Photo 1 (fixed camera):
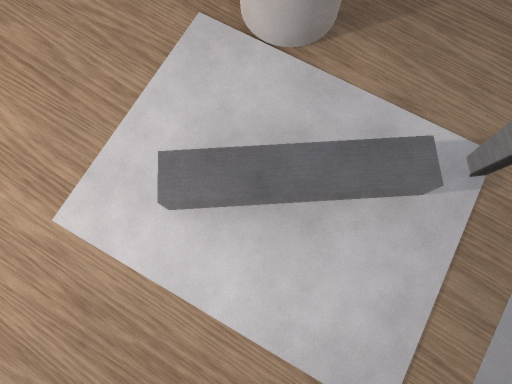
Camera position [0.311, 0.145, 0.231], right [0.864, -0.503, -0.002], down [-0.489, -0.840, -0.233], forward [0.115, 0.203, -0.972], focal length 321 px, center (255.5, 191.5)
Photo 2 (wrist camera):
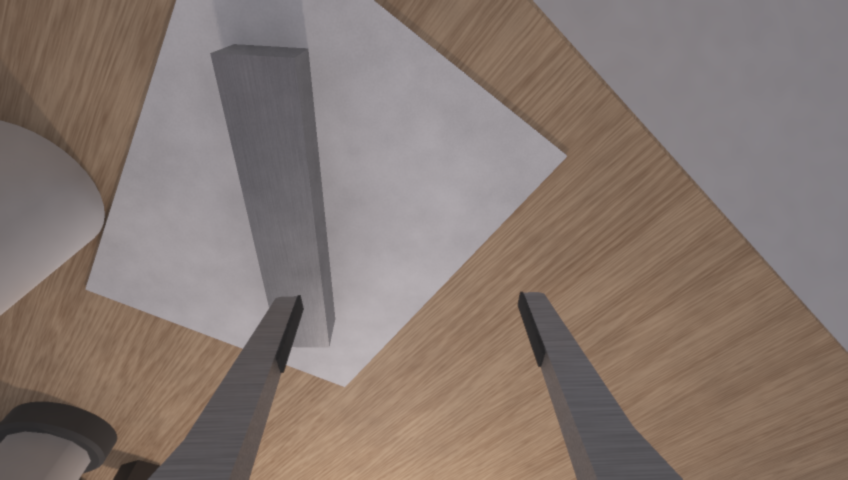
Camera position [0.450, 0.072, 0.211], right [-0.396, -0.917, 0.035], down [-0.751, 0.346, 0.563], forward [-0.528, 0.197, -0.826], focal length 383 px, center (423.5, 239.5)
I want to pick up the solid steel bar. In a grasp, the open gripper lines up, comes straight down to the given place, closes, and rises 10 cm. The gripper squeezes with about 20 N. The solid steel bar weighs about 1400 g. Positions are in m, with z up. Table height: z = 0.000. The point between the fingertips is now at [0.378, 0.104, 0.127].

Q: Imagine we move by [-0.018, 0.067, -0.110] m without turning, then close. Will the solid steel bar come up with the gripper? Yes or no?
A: No

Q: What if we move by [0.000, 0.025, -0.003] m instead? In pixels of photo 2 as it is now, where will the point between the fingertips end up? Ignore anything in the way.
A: [339, 317]

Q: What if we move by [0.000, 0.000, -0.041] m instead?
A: [411, 226]

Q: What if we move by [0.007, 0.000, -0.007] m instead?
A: [401, 267]

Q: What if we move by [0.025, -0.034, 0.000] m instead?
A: [496, 188]
